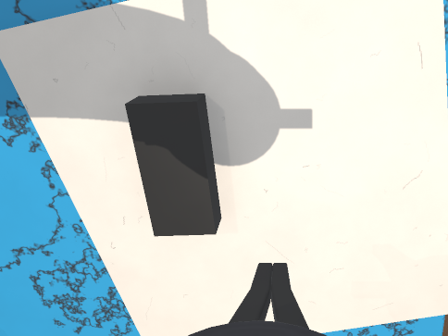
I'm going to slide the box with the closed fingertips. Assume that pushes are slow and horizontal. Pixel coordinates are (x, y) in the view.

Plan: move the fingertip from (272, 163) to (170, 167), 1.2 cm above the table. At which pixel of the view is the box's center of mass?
(178, 167)

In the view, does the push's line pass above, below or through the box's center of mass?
Through it

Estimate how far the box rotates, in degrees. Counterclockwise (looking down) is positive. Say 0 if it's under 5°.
0
